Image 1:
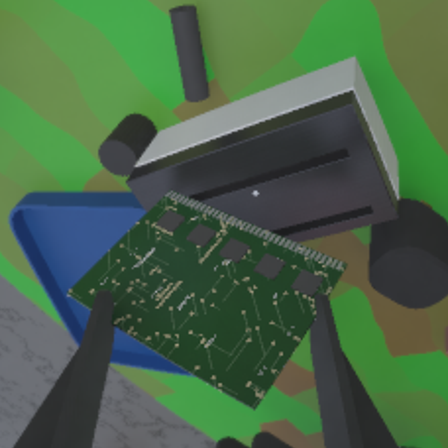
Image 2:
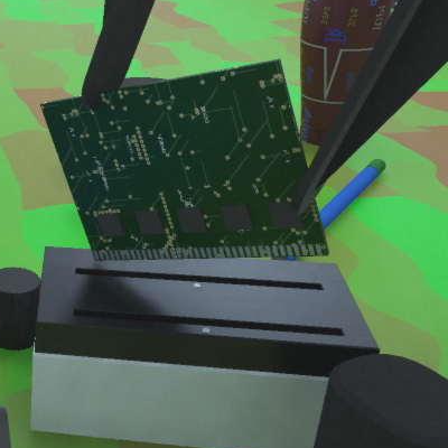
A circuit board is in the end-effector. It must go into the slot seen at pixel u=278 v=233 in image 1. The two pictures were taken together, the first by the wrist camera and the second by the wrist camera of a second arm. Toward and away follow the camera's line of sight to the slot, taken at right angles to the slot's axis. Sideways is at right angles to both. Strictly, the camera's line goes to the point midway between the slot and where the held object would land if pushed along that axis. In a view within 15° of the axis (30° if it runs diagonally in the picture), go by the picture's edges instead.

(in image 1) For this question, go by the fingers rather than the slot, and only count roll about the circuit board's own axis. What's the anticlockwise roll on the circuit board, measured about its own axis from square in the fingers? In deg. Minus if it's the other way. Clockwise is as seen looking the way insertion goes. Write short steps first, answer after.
Across its leading end, its midline runs from (173, 192) to (343, 263)
Square in the fingers, that would run from (172, 183) to (341, 270)
So it's rolled about 7° anticlockwise
Final answer: 7

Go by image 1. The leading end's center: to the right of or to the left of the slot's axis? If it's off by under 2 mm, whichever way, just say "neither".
Left

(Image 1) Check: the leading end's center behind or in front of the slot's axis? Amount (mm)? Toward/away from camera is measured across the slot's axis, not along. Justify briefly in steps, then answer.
Image 1: leading end at (252, 225), slot at (278, 233)
Image 2: leading end at (200, 257), slot at (204, 321)
Let g be the gap along the axis, d the offset away from image 1's camera, and s the offset to the right in image 1
s ≈ -10.6 mm
In image 1 it looks -0.4 mm out along the axis: 0.67 g + 0.74 d + 0.03 s = -0.4
In image 2 it looks 19.6 mm out along the axis: 0.85 g - 0.47 d - 0.25 s = 19.6
Solving: g = 13.2 mm, d = -12.1 mm
Final answer: In front, 12.1 mm

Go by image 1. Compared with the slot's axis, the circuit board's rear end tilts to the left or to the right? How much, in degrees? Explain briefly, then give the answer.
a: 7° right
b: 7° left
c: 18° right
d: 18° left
Leading end at (252, 225)
50 mm back along its center line: (167, 327)
If it were straight, that would be at (214, 334)
The difference has a component of 50.0 px to the left
At about 3.32 px/mm, that's 50.0 / 3.32 = 15.1 mm
Its rear end leans asin(15.1 / 50) = 18° that way, so its leading end points to the right
Final answer: d

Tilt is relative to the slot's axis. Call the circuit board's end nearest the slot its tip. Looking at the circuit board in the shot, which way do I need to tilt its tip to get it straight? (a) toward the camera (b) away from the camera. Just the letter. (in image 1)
b

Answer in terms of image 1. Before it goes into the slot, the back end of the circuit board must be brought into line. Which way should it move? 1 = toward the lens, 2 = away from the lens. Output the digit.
1

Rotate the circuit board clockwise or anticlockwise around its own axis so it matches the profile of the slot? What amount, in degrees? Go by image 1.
Anticlockwise, 27°

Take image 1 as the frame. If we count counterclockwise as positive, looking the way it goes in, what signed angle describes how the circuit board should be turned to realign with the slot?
27°

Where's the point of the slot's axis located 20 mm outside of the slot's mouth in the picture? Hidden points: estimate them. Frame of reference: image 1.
(269, 268)

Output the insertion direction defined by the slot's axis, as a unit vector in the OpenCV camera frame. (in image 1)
[0.29, -0.57, 0.77]

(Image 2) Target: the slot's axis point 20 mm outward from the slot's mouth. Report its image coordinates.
(212, 264)

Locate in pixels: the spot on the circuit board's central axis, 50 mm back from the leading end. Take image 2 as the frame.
(155, 111)

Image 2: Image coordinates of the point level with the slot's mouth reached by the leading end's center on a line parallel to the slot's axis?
(196, 293)

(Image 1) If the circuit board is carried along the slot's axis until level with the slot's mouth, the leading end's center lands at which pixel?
(259, 202)

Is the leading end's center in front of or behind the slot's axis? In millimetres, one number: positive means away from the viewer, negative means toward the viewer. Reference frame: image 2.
15.8
